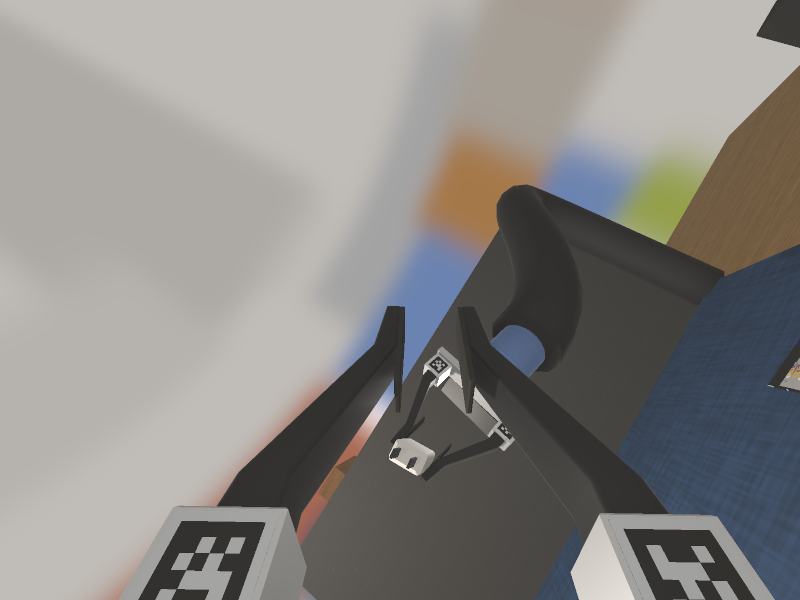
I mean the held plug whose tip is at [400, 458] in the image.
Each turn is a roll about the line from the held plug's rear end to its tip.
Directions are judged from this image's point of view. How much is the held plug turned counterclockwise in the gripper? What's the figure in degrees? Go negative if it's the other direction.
18

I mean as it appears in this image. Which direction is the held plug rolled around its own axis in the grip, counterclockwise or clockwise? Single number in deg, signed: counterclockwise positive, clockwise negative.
18
